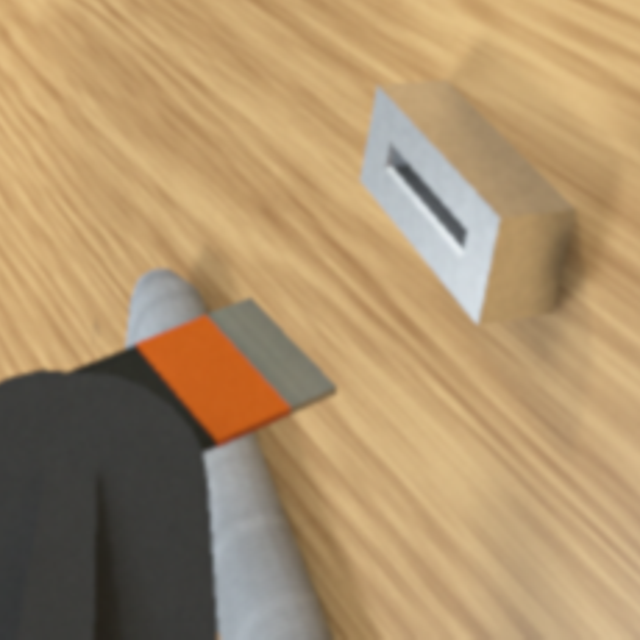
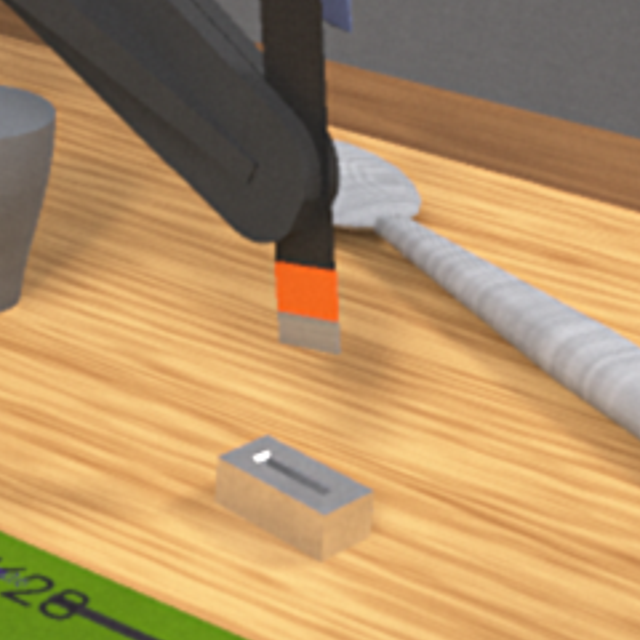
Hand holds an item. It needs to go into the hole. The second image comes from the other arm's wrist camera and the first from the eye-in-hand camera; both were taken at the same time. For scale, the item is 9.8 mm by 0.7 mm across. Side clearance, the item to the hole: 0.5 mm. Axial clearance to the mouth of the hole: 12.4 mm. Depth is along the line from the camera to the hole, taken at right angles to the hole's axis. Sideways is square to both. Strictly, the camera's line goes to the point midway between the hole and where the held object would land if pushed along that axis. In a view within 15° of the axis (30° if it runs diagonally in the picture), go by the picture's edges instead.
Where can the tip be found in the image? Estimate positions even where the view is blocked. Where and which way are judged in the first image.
(292, 344)

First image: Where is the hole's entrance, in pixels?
(424, 197)

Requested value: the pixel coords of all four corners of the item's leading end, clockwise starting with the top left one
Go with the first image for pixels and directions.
(250, 296), (337, 386), (336, 394), (249, 304)

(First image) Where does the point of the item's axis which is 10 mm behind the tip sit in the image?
(174, 394)

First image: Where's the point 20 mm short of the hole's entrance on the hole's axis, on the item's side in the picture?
(179, 224)

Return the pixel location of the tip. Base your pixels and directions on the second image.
(309, 348)

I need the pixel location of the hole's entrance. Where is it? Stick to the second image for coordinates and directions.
(295, 473)

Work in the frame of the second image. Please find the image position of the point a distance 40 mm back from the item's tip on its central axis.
(290, 7)

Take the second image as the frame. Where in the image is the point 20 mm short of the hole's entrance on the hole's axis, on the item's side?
(305, 321)

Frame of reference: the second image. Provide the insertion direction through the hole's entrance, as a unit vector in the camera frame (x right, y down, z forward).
[-0.06, 0.87, 0.48]

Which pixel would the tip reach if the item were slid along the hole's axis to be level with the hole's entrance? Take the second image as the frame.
(303, 439)

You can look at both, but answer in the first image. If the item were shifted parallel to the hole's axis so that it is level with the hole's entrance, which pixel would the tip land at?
(444, 322)

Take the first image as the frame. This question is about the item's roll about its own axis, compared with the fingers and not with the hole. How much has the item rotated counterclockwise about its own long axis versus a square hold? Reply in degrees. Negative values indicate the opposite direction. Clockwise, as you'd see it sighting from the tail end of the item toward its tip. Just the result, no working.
0

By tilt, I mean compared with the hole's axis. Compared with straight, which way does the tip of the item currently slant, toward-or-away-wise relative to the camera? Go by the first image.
Away from the camera

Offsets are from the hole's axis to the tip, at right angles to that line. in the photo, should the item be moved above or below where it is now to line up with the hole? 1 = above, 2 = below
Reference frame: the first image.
1

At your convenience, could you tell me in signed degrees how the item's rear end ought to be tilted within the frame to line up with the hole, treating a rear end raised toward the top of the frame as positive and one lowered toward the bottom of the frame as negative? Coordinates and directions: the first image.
+11°

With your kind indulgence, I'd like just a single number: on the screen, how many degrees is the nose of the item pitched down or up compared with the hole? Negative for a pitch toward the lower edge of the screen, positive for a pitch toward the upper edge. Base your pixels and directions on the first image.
+11°

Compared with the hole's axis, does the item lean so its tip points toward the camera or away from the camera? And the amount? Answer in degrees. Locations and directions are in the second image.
Toward, 12°

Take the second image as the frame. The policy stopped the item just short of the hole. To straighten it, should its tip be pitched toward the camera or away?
Its tip should be pitched away from the camera.

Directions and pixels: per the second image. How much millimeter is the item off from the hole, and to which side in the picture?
0.7 mm to the right

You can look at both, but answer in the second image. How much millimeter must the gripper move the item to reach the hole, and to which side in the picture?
0.7 mm to the left

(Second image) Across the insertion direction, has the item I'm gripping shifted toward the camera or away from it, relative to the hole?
It has shifted away from the camera.
